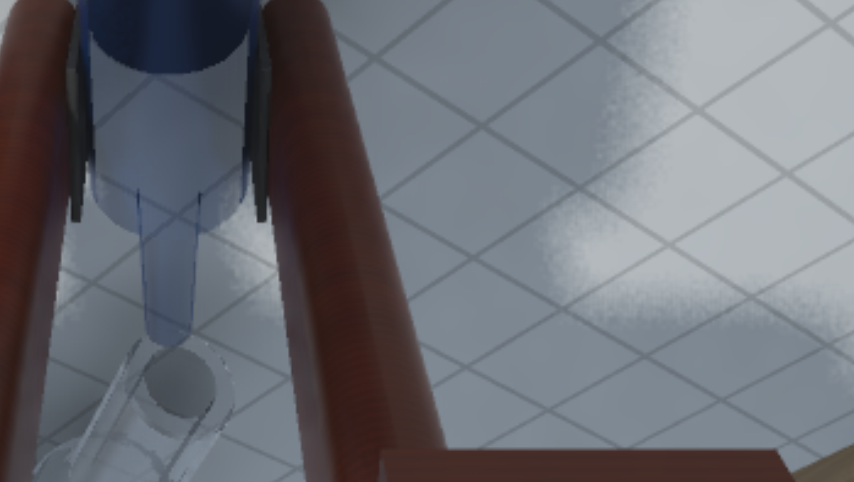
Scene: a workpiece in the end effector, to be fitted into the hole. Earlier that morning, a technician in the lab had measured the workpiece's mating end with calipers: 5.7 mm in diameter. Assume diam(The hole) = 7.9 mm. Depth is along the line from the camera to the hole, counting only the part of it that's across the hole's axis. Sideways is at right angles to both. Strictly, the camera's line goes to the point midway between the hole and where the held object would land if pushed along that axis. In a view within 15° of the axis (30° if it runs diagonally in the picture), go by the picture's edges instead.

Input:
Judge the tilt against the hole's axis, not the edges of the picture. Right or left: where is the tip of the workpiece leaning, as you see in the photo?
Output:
right
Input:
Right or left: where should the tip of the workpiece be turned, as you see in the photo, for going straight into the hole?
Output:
left
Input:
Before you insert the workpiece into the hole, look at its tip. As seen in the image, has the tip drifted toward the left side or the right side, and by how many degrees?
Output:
The right side, 16 degrees
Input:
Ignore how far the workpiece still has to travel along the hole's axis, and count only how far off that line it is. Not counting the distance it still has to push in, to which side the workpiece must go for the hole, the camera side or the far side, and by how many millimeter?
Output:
To the far side, 3.1 mm.
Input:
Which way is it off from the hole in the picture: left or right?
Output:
Left
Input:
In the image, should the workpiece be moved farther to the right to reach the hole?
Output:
Yes
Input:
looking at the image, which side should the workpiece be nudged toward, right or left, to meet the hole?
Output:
right
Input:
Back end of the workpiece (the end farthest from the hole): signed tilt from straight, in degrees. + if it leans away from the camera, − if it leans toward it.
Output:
-9°
